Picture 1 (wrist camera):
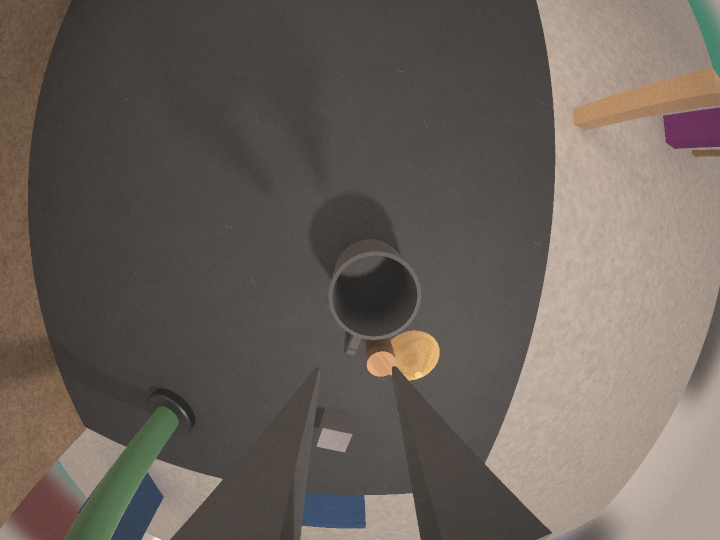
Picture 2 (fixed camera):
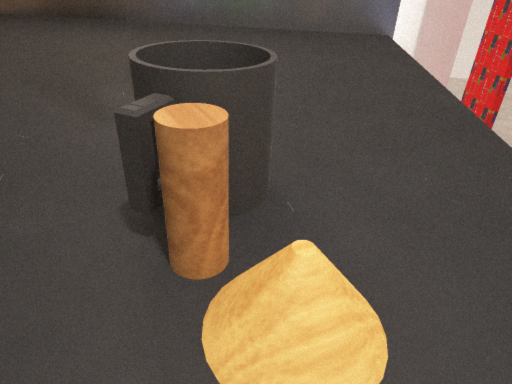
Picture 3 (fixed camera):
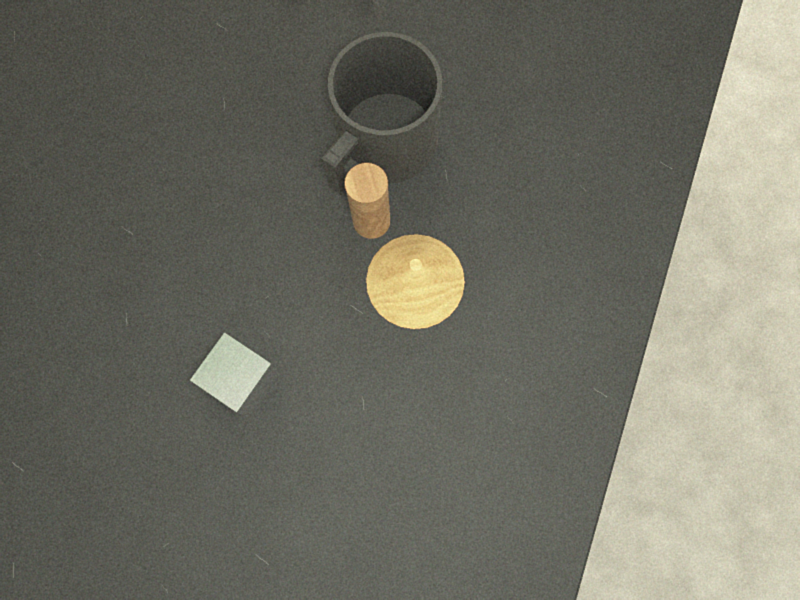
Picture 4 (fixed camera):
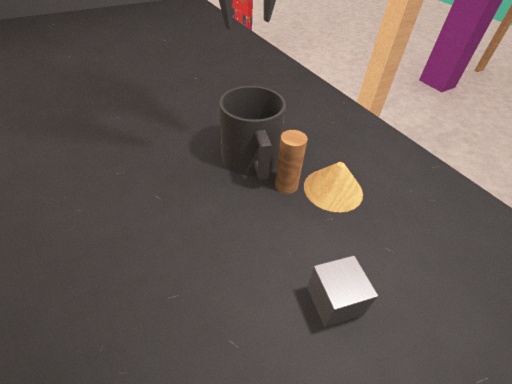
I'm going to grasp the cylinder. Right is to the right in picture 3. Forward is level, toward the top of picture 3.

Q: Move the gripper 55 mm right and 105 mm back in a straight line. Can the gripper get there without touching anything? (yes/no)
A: yes
